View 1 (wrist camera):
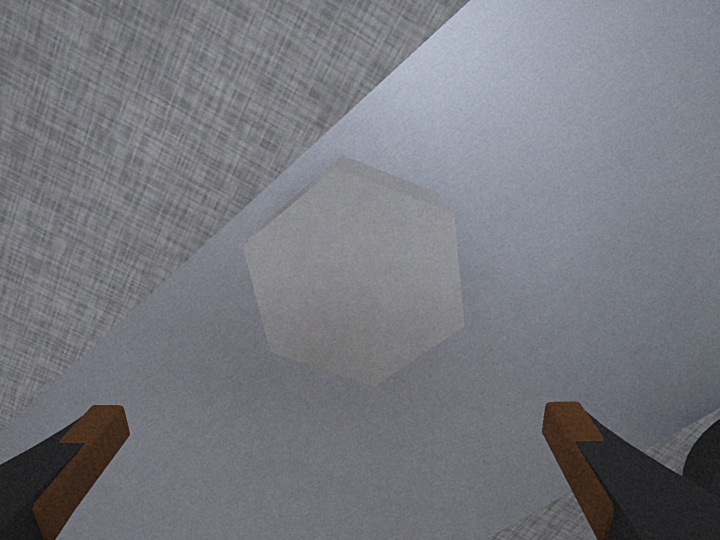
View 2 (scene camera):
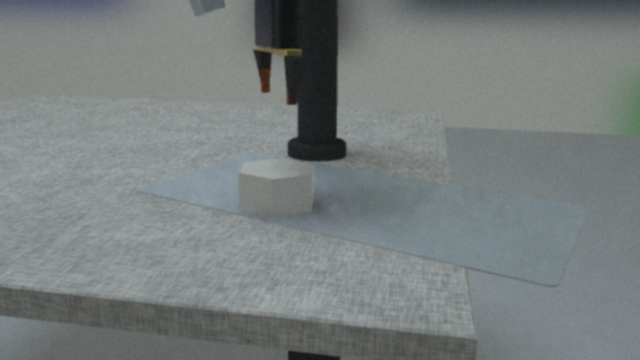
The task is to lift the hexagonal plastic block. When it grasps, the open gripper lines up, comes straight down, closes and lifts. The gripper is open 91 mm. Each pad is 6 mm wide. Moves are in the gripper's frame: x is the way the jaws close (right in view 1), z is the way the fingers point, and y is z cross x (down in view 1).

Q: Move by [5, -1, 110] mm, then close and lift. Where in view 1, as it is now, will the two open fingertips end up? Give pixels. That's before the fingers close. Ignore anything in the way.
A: [261, 257] and [466, 254]

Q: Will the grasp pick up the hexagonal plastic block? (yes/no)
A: yes

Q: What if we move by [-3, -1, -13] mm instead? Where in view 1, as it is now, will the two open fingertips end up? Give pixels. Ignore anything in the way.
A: [78, 459] and [554, 458]
